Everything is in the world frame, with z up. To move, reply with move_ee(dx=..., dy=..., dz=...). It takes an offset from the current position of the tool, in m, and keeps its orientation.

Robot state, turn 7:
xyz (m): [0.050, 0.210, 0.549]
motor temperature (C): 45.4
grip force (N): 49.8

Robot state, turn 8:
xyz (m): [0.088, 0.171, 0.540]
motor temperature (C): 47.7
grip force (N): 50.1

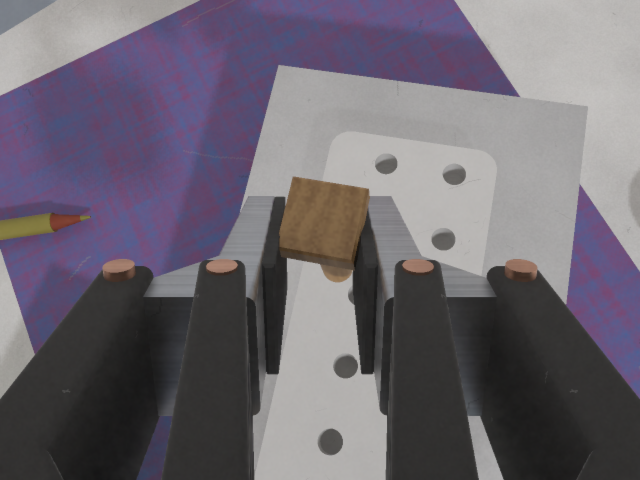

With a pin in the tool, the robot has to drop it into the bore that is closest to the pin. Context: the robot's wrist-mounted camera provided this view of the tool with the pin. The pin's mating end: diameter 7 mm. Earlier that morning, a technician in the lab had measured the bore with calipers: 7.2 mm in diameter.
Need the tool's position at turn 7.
[0.050, 0.210, 0.549]
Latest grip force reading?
50.1 N
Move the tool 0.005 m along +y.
move_ee(dx=0.000, dy=0.005, dz=0.000)
